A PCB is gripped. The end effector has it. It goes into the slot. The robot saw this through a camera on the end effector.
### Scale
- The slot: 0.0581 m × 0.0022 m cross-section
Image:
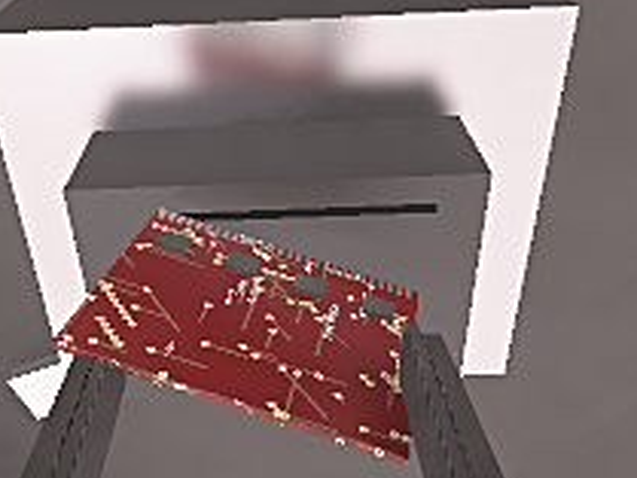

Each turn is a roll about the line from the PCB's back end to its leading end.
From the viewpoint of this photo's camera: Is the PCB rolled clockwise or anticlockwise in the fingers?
Clockwise
